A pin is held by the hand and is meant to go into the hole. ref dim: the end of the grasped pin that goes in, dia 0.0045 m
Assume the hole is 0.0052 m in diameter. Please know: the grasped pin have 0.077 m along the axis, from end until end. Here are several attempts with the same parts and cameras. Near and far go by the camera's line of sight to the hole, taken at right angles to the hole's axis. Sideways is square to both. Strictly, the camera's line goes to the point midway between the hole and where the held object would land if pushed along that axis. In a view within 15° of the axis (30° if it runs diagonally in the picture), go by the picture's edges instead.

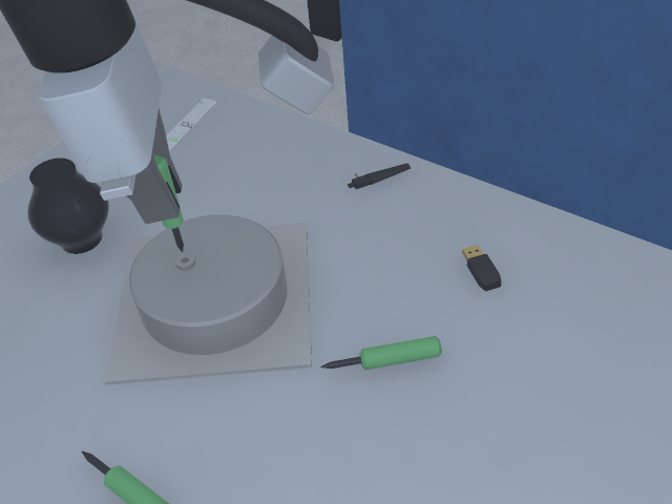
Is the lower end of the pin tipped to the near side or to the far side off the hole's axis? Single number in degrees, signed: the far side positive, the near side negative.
0
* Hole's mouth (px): (184, 260)
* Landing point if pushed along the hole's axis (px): (184, 260)
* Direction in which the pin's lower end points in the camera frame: [0.07, 0.69, 0.72]
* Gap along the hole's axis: 8 mm

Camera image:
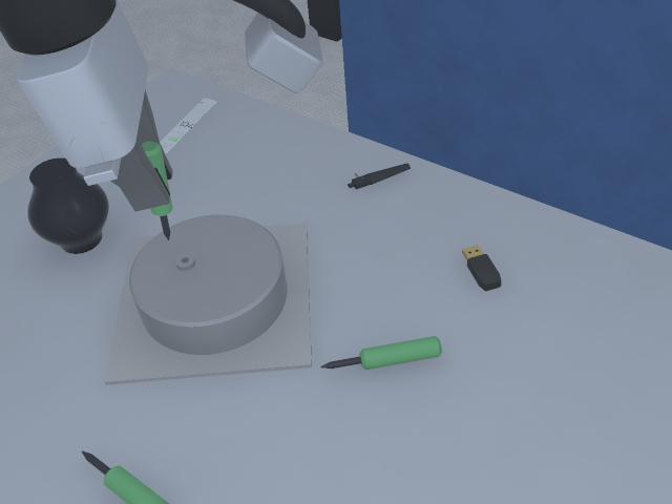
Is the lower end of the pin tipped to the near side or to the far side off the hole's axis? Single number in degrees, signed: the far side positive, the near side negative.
+2
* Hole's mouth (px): (184, 260)
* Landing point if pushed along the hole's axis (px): (175, 261)
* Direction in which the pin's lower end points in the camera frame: [-0.01, 0.68, 0.73]
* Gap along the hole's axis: 20 mm

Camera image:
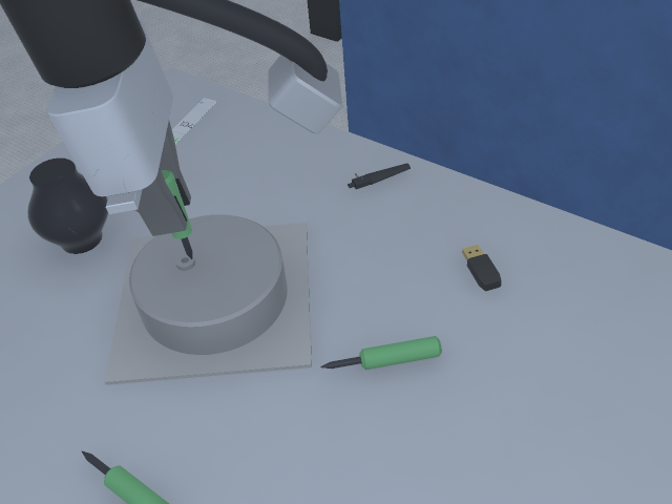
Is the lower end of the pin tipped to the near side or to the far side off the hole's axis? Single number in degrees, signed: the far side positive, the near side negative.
+3
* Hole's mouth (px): (184, 260)
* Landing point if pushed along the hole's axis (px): (191, 259)
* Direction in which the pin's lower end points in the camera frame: [0.09, 0.65, 0.76]
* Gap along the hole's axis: 0 mm

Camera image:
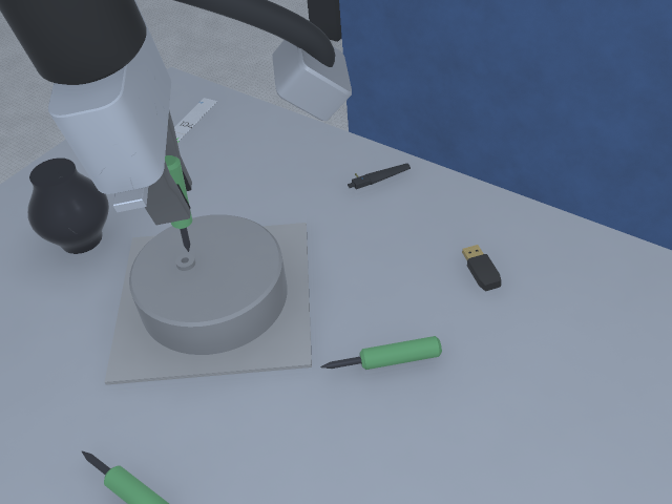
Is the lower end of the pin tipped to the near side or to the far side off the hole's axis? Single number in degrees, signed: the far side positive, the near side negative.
+3
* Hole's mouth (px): (184, 260)
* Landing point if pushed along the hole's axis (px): (192, 264)
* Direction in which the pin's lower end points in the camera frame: [0.01, 0.68, 0.74]
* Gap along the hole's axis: 13 mm

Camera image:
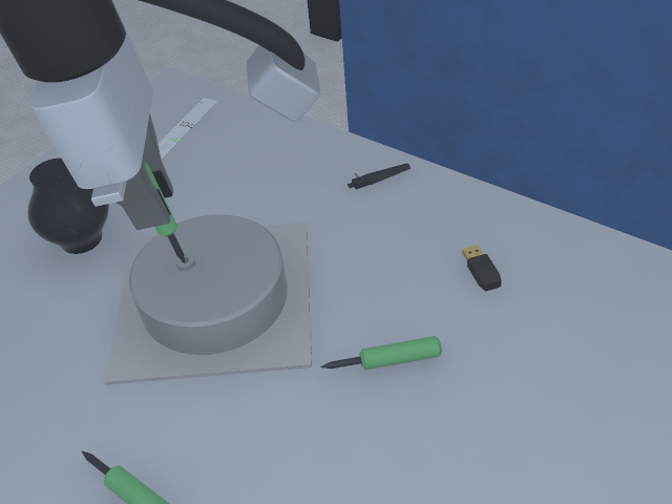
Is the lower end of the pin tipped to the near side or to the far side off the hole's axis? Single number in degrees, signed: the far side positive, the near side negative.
-13
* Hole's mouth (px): (184, 260)
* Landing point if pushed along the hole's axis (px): (185, 265)
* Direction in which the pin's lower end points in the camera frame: [0.27, 0.78, 0.56]
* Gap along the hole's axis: 2 mm

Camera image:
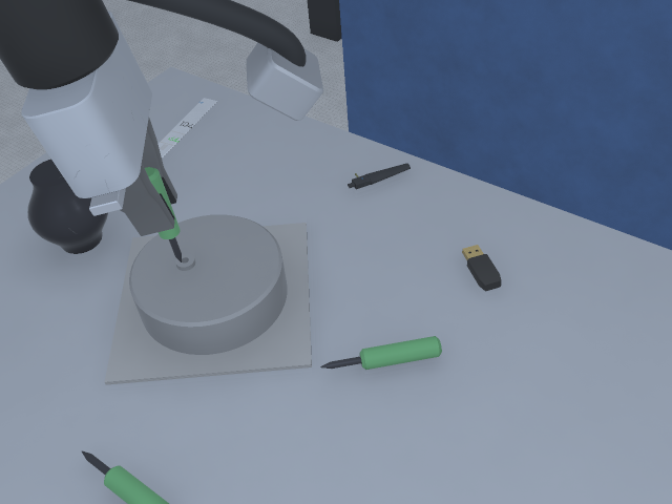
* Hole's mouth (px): (184, 260)
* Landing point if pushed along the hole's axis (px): (183, 268)
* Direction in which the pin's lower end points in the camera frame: [0.11, 0.69, 0.72]
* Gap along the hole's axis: 6 mm

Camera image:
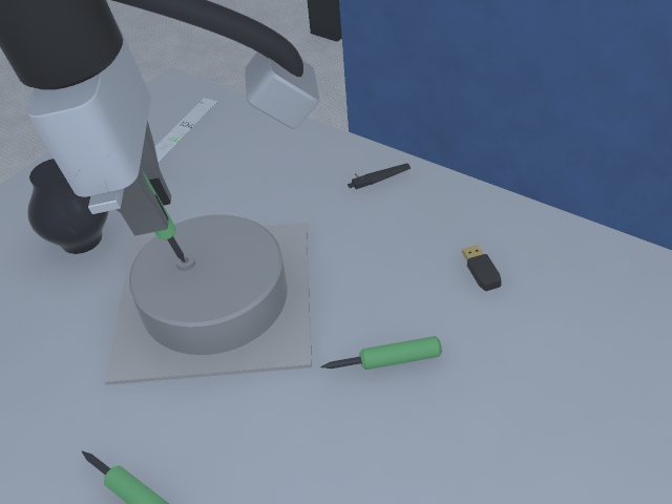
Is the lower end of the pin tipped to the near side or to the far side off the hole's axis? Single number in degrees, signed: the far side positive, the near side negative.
-6
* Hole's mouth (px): (184, 260)
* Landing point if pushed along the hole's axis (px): (184, 262)
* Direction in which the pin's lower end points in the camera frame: [0.28, 0.69, 0.67]
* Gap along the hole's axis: 0 mm

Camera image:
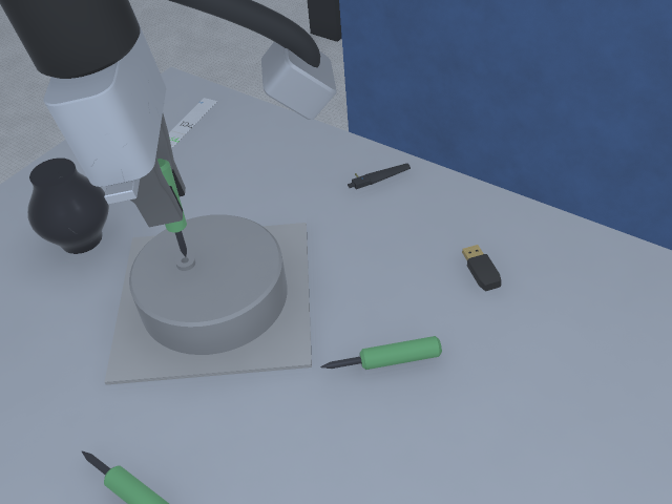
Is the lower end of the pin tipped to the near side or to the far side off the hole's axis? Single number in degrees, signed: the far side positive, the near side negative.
-3
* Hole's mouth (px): (184, 260)
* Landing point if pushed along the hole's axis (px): (186, 260)
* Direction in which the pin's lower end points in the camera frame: [0.08, 0.73, 0.68]
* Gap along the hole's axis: 3 mm
